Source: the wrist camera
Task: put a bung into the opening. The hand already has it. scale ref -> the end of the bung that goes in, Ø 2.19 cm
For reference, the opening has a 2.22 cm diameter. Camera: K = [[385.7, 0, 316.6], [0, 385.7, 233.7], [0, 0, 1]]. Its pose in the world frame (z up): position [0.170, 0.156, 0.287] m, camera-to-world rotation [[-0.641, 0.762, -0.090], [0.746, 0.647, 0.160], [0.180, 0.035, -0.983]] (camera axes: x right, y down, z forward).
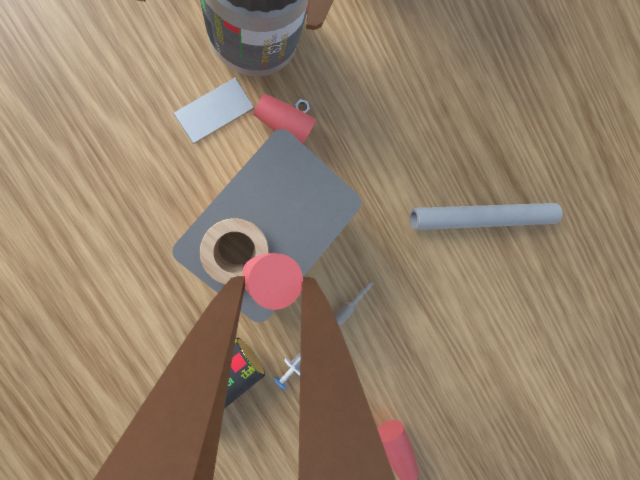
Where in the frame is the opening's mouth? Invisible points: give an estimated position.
(234,252)
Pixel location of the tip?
(258,273)
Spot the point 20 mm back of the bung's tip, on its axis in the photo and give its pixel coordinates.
(266,277)
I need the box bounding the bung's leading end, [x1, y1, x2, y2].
[242, 257, 274, 289]
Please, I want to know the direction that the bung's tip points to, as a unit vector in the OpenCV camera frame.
[-0.33, 0.01, 0.94]
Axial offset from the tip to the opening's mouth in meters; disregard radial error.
Can't tell exactly when looking along the axis: probably 0.000 to 0.014 m. A side view would settle it.
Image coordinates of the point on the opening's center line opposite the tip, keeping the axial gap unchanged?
(234,253)
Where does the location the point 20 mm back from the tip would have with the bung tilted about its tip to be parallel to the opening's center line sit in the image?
(259,279)
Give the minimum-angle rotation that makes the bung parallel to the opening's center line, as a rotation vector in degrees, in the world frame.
[5, 8, 0]
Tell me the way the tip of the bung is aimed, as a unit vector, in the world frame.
[0.13, -0.09, -0.99]
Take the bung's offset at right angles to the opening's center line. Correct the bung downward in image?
No
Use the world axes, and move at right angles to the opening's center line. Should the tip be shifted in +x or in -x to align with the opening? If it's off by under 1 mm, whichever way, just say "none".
none
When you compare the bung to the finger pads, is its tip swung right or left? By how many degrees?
17.1° left
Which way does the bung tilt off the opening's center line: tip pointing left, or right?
Left
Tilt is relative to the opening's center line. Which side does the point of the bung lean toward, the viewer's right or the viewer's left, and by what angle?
The viewer's left, 8.9°
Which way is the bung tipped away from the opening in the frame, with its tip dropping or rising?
dropping
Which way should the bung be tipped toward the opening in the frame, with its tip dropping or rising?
rising
